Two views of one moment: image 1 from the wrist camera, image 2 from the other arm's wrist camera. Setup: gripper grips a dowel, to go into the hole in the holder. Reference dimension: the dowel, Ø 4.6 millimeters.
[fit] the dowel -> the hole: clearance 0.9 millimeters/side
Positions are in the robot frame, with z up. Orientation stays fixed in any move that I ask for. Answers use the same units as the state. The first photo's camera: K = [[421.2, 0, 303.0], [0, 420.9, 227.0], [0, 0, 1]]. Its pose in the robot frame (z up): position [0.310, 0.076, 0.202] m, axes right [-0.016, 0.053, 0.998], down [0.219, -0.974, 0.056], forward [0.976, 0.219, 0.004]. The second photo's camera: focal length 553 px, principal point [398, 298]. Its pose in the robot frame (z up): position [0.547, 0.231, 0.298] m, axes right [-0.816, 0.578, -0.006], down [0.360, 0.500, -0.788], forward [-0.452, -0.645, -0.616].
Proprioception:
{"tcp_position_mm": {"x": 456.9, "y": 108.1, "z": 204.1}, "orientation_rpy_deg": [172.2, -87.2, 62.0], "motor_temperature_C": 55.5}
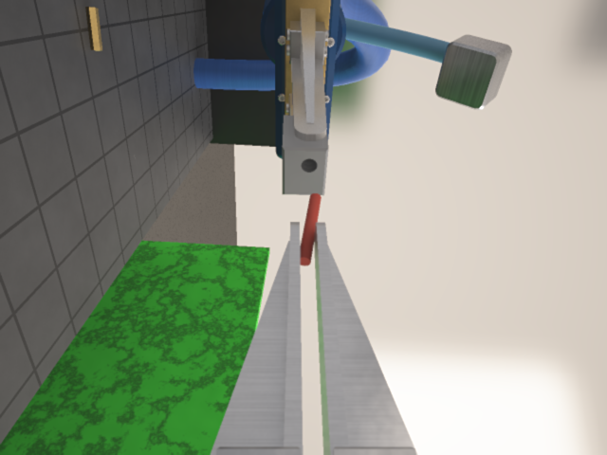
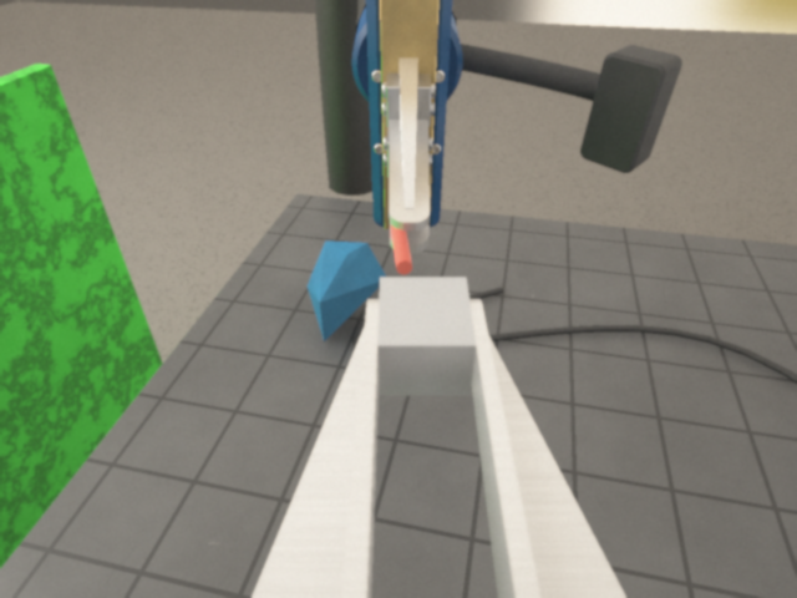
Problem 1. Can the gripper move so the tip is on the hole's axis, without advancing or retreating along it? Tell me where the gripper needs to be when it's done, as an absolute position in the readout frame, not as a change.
{"x": 449.6, "y": 113.1, "z": 201.4}
